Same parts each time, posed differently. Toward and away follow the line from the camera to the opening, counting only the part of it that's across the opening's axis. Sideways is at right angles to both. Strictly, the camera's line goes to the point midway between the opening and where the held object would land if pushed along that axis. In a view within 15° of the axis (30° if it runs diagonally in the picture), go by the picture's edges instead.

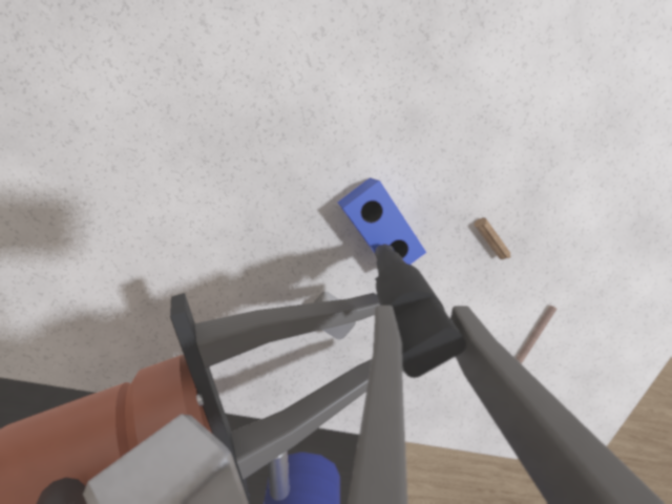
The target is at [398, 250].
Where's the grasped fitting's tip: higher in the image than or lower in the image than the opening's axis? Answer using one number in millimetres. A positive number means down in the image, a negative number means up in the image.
-0.6
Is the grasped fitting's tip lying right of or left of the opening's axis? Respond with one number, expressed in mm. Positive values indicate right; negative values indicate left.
-10.7
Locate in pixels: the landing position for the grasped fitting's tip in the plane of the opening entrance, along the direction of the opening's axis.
[381, 250]

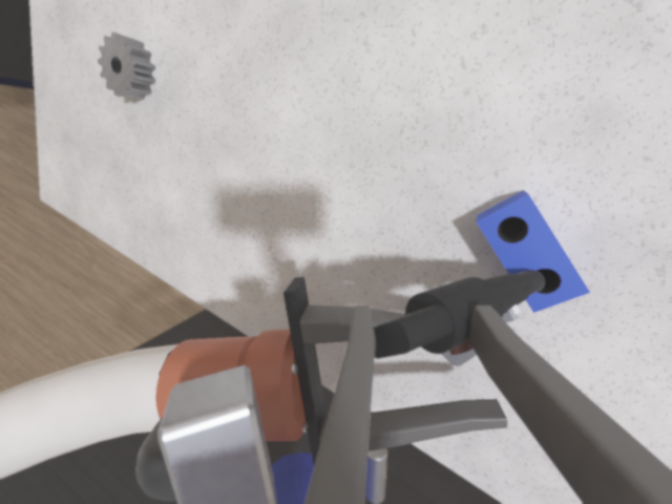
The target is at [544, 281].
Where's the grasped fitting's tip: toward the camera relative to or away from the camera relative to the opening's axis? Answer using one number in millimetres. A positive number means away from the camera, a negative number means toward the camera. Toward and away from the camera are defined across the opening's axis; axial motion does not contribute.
-3.7
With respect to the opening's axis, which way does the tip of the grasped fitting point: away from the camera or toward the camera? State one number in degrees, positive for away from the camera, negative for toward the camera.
+18
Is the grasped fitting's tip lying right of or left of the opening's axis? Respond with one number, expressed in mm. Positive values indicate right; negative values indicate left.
-4.6
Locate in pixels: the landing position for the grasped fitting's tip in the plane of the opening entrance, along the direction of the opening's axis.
[531, 277]

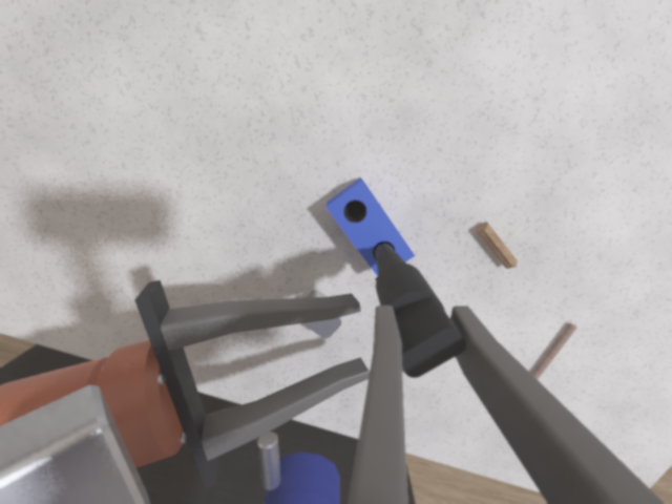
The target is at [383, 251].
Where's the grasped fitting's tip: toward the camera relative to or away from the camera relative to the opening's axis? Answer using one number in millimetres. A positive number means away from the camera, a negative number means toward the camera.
0.0
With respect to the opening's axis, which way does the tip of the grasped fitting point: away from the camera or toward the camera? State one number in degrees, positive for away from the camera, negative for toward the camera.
0
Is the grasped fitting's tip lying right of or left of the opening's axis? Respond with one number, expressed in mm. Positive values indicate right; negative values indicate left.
0.0
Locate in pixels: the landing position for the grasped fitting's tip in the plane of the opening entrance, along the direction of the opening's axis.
[383, 251]

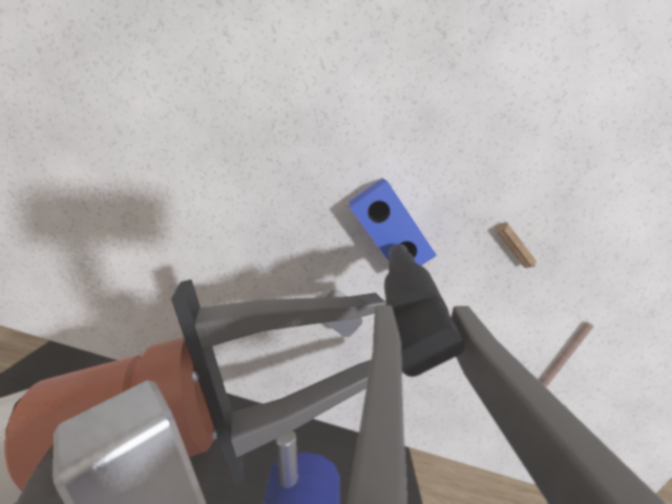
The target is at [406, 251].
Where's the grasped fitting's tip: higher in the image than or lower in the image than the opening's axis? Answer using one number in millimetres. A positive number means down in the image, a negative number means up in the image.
-0.9
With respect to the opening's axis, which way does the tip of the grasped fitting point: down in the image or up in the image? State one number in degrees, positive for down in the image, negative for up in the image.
0
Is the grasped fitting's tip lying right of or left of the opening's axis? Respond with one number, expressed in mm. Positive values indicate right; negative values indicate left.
-6.0
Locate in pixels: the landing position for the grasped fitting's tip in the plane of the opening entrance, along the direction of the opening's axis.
[396, 250]

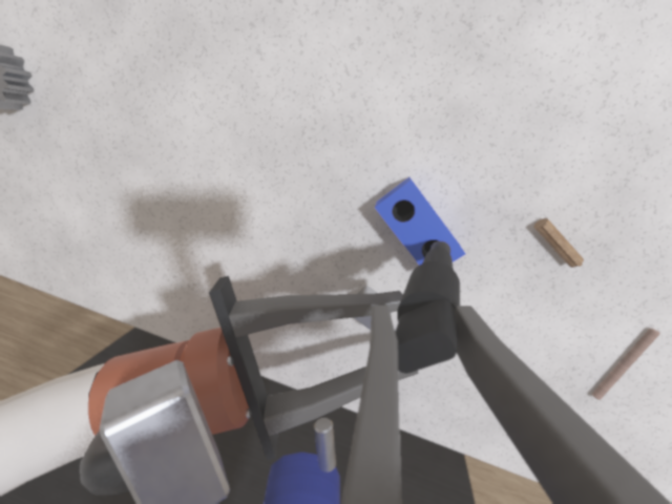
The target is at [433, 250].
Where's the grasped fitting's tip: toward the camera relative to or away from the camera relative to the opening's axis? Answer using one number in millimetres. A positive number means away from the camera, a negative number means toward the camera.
-1.6
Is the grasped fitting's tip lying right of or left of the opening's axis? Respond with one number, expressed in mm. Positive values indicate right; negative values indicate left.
+4.1
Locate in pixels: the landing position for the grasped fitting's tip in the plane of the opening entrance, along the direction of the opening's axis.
[438, 245]

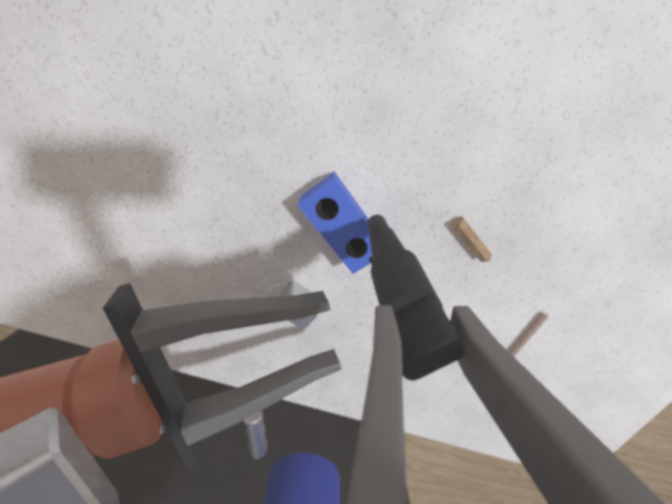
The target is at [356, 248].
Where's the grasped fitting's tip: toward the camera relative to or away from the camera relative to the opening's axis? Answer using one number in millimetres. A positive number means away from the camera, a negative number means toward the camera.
-14.1
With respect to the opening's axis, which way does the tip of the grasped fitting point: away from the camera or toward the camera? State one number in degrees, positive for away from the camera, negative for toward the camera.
-7
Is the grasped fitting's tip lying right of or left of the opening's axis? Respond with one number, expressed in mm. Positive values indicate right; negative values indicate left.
+14.6
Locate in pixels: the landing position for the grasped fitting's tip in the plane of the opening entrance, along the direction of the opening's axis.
[375, 221]

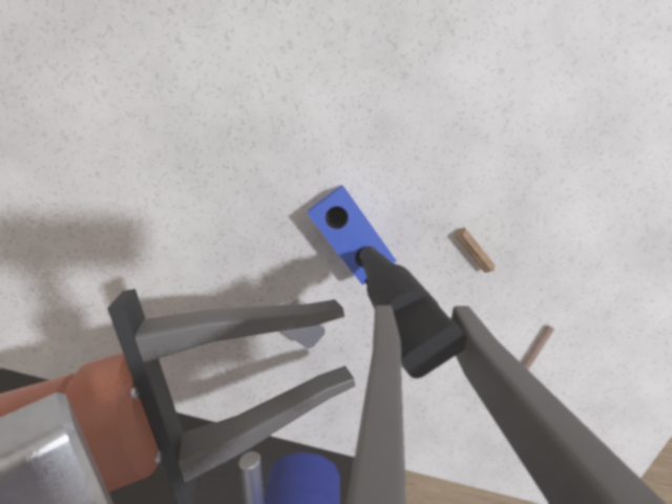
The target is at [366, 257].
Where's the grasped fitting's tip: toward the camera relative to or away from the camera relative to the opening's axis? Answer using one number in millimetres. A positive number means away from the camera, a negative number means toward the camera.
-1.4
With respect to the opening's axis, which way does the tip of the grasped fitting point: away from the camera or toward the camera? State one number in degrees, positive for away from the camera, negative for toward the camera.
-3
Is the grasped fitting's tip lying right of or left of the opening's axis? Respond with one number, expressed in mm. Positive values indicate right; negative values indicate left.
+2.4
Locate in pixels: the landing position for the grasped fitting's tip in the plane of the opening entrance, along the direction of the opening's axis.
[368, 253]

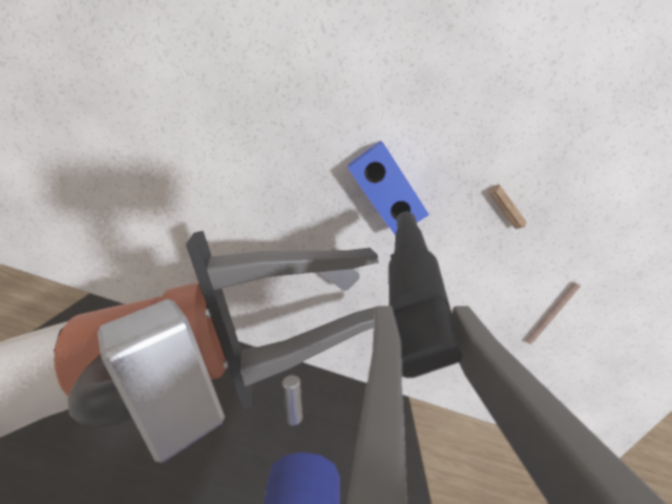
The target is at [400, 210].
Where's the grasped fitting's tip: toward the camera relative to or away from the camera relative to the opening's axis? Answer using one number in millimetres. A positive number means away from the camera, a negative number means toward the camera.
-2.1
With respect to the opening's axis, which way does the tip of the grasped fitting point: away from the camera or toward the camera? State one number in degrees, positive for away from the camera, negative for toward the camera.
-5
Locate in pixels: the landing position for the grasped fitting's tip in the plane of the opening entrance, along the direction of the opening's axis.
[399, 208]
